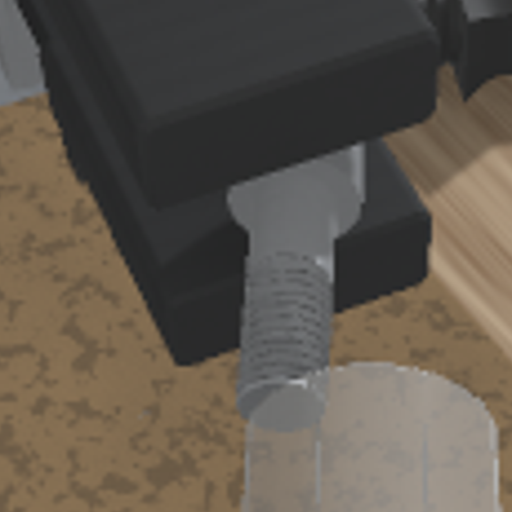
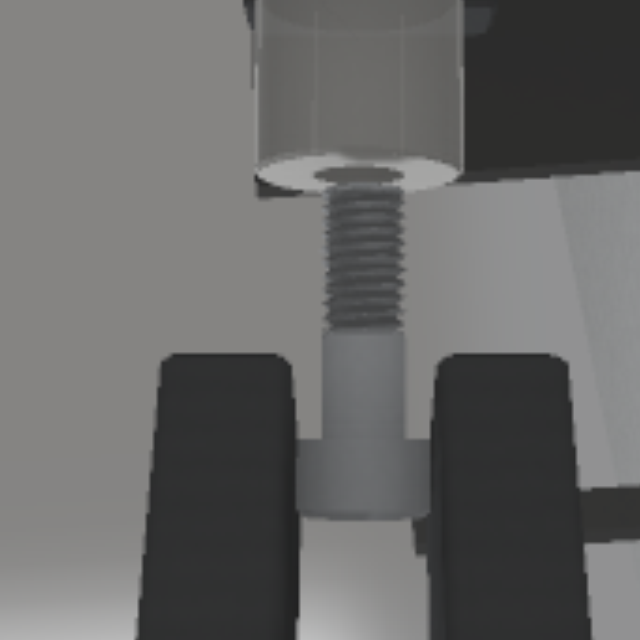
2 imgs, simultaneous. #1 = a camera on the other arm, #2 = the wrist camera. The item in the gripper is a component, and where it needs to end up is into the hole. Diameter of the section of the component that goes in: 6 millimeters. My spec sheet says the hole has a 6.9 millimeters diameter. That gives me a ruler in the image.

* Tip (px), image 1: (280, 408)
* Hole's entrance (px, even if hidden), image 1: (371, 433)
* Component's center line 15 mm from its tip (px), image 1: (292, 230)
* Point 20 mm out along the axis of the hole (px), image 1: (371, 196)
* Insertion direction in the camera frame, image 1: [-0.01, 0.83, -0.55]
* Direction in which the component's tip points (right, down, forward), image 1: [-0.03, 0.83, -0.55]
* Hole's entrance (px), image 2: (359, 175)
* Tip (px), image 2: (363, 189)
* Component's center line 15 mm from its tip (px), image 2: (363, 402)
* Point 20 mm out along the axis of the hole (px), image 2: (358, 444)
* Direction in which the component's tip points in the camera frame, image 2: [0.00, -0.99, 0.12]
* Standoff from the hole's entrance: 2.2 mm
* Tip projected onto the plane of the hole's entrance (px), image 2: (363, 159)
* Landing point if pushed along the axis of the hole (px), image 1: (279, 436)

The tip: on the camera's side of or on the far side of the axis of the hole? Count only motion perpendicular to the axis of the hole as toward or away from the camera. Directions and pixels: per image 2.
Camera's side

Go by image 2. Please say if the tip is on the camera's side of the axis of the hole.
Yes

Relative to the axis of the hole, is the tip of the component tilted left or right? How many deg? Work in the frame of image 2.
0°

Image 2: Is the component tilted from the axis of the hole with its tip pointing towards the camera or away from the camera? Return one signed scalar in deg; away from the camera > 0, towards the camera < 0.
-1
